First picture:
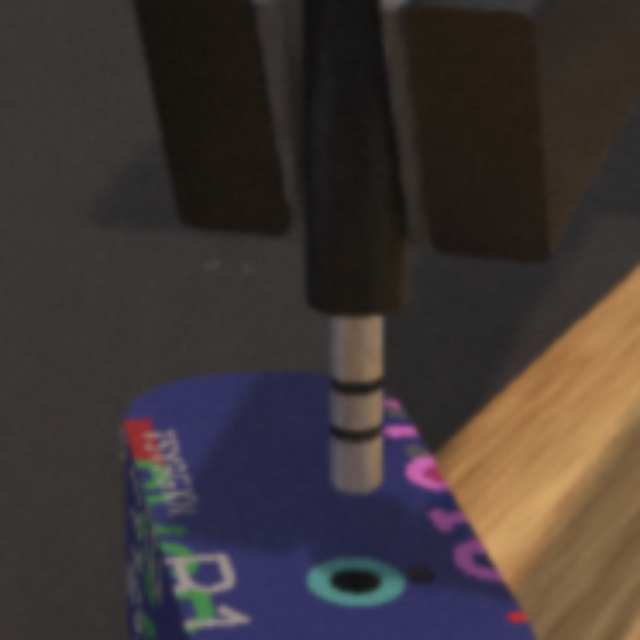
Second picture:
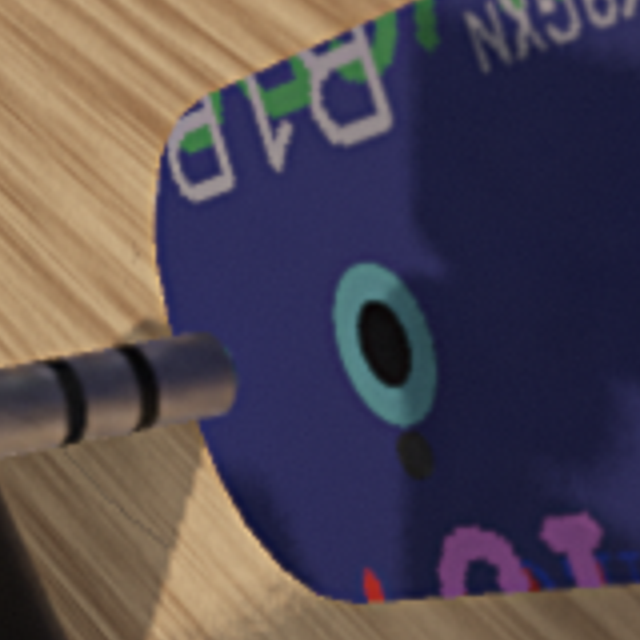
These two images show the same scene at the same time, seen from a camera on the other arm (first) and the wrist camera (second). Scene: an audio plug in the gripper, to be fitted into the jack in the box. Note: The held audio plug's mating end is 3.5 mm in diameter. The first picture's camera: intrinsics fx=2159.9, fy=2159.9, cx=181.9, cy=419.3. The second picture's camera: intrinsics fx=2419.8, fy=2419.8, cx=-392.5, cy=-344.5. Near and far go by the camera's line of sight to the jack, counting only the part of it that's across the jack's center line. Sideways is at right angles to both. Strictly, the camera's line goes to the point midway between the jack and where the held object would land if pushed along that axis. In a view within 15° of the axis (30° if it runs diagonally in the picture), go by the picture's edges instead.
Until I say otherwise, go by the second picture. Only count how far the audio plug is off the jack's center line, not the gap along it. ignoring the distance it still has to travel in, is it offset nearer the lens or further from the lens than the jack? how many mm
further from the lens, 0.6 mm
